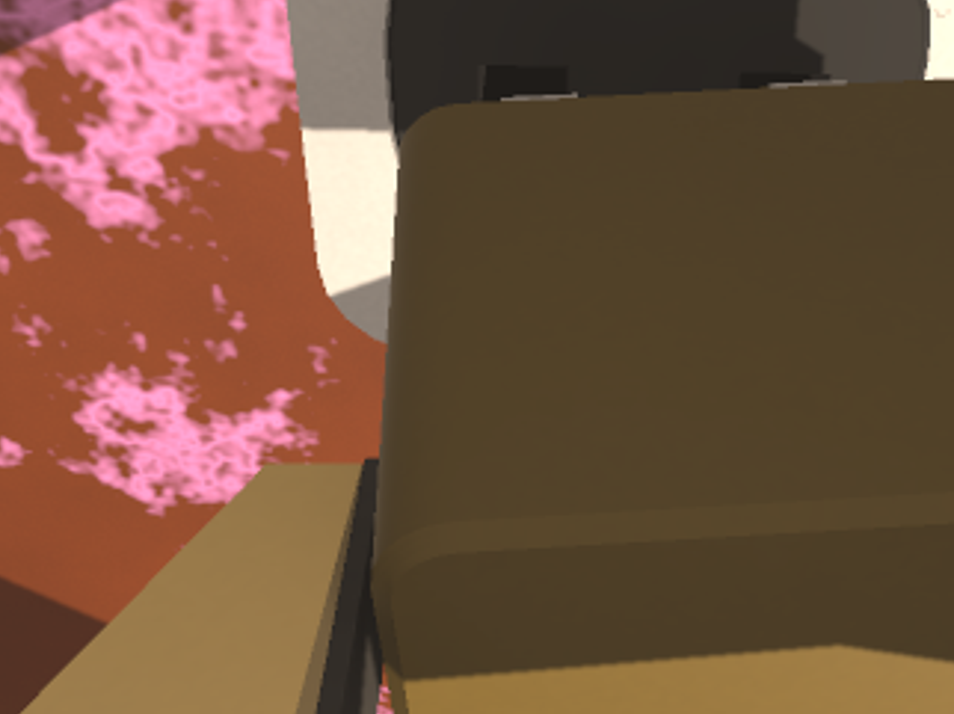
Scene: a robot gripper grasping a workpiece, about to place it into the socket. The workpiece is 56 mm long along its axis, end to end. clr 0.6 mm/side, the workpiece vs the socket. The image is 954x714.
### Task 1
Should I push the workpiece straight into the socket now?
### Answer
Not yet. Tilt the workpiece's tail end 5° left, pivoting on its leading end. Turn it 2° clockwise, as seen from its tail end. Move the workpiece 2 mm left and 1 mm farther from the camera. Then guide it straight in.
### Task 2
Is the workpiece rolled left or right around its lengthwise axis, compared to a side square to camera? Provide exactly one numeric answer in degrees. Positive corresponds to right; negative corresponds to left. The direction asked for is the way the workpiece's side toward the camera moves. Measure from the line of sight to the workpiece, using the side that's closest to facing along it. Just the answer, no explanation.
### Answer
+12
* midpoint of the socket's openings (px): (652,96)
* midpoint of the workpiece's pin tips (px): (672,106)
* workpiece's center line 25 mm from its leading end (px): (716,298)
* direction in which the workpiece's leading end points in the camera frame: [-0.05, -0.63, 0.77]
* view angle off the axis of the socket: 31°
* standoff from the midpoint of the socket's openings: 3 mm
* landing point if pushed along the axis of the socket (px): (671,87)
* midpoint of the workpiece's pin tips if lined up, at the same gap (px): (653,116)
